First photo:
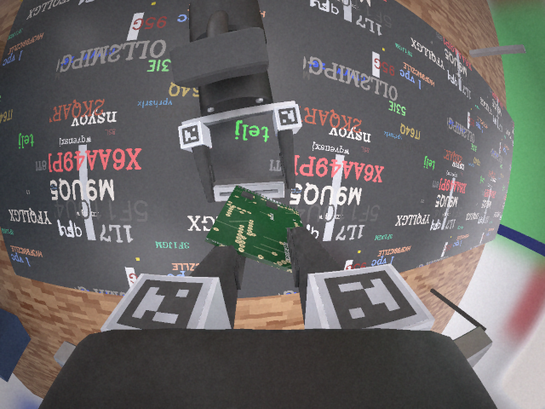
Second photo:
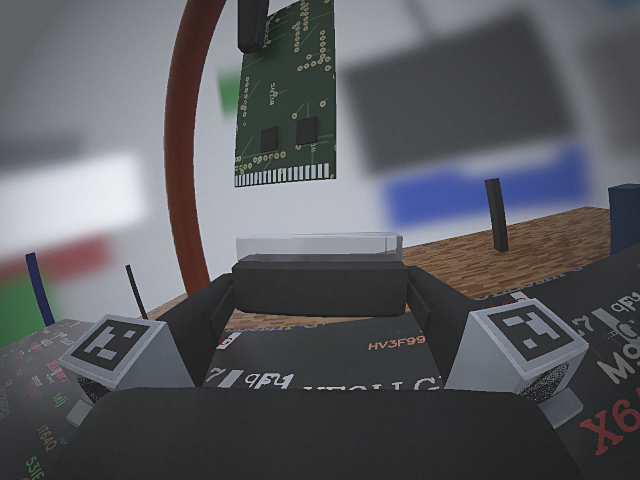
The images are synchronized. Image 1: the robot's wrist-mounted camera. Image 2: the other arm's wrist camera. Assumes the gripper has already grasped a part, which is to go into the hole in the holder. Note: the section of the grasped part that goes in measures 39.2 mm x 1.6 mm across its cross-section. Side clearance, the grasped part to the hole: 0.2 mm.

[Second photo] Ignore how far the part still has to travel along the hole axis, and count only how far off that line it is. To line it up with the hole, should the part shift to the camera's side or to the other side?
the camera's side

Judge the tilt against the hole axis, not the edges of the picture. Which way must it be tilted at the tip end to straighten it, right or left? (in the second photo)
right

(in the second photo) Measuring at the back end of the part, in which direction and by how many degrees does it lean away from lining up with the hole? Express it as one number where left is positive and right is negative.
-2°

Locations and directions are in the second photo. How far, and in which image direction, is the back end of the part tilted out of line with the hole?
2° to the right

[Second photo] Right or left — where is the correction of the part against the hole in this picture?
Right
